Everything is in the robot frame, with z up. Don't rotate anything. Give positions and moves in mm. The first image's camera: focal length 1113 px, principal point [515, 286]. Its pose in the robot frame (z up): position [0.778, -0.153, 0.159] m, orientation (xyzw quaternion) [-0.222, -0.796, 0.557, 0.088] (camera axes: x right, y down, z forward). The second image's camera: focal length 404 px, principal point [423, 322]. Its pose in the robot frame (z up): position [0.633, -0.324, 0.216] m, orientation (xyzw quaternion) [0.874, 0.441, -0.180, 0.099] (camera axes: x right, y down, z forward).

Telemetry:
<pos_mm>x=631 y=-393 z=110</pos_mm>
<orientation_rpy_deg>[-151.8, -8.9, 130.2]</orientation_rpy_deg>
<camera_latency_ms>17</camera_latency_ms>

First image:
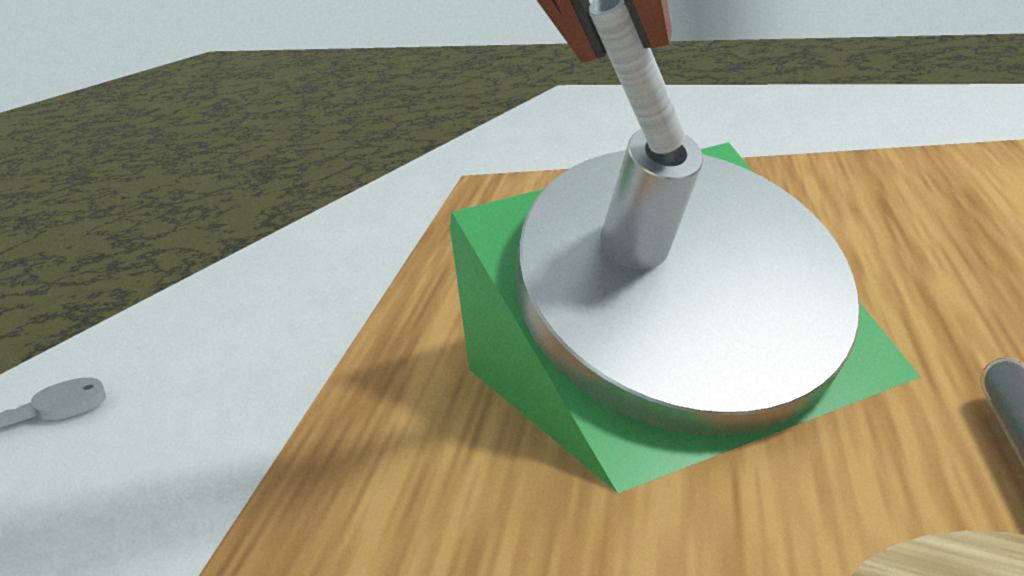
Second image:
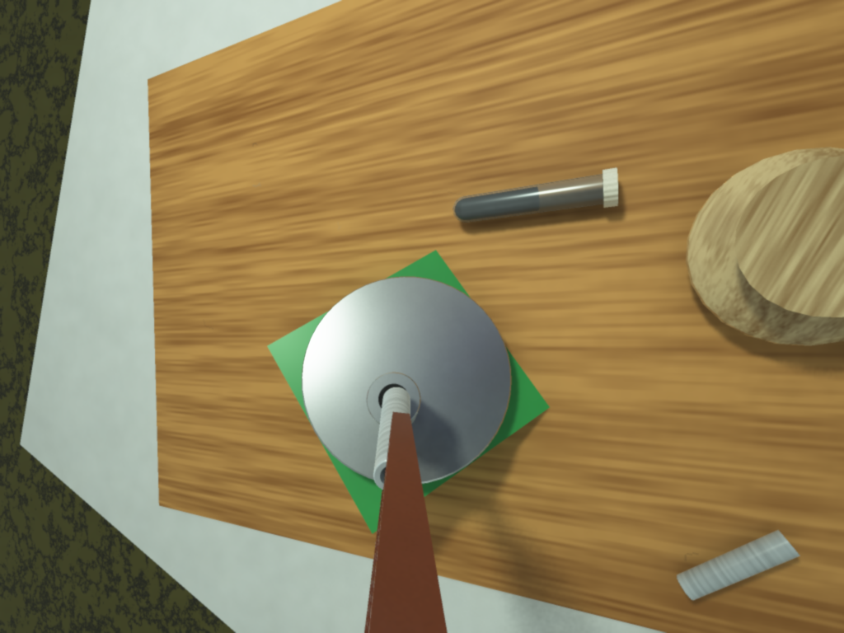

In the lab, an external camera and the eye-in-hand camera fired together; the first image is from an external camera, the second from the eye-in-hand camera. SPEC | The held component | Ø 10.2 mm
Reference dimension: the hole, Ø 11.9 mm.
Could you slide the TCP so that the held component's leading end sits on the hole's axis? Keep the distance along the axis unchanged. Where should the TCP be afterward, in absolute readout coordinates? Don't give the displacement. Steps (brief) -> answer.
Now at x=631 y=-393 z=110
Move by x=-1 y=0 z=0
x: 631 - 1 = 630
y: -393 + 0 = -393
z: 110 + 0 = 110
=> x=630 y=-393 z=110
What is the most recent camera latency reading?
17 ms
